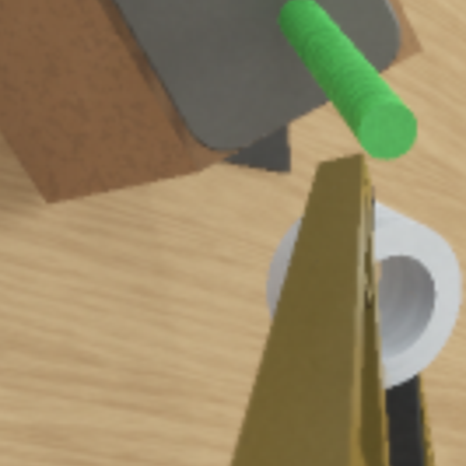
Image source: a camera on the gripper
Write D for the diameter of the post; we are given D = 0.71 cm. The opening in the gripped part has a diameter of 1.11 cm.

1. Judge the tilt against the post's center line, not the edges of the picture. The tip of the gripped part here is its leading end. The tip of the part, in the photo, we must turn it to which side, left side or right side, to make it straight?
right

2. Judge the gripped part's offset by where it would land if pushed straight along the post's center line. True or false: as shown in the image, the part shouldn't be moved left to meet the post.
True

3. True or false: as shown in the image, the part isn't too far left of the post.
False

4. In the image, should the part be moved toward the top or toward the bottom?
Top
